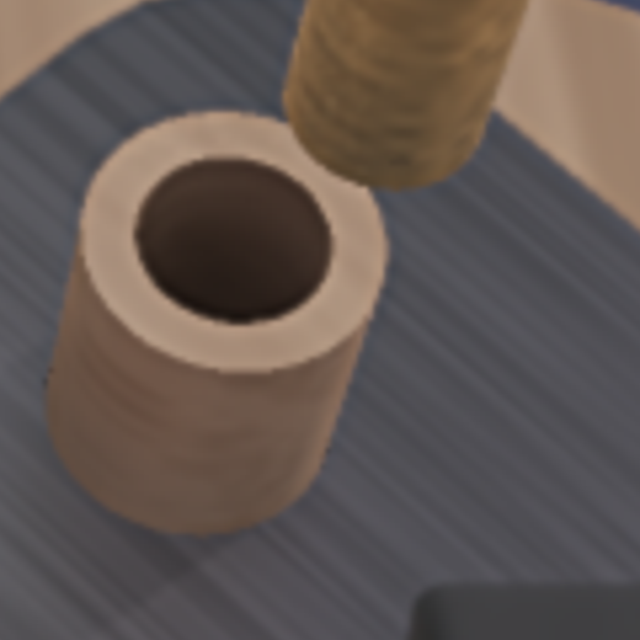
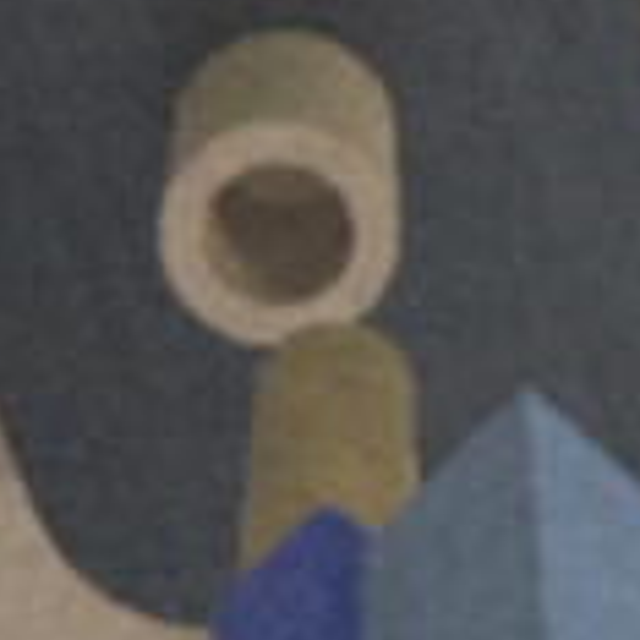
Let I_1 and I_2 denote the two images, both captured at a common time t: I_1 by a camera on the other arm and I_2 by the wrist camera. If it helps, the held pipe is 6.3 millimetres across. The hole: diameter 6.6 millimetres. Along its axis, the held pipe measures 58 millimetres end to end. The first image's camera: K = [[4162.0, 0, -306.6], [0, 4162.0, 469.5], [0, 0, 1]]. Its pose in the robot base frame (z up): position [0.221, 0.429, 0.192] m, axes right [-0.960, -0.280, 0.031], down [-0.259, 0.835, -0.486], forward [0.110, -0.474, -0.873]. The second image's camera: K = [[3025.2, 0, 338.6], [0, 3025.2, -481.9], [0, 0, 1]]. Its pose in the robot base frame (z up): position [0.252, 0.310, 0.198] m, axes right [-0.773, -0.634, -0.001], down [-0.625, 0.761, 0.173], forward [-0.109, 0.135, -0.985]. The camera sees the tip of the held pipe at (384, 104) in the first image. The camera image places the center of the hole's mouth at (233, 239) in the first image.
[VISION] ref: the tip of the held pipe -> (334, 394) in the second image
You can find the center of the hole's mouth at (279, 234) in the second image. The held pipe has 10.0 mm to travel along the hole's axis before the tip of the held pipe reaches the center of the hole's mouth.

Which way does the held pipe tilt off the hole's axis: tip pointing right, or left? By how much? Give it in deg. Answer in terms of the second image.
Right, 1°
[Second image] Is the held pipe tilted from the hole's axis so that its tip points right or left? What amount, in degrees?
Right, 1°
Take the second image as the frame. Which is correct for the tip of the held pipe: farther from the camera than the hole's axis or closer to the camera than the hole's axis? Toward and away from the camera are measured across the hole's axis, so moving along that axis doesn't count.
Farther
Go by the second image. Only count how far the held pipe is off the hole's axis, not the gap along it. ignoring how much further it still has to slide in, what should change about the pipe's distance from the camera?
make it closer
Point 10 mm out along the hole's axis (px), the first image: (279, 68)
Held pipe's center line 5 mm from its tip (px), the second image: (332, 456)
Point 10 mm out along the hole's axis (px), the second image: (273, 336)
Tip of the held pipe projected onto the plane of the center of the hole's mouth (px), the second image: (335, 288)
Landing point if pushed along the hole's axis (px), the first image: (331, 274)
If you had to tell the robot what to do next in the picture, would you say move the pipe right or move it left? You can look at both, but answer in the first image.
I'd say move it left.
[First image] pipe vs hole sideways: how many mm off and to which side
3 mm, right
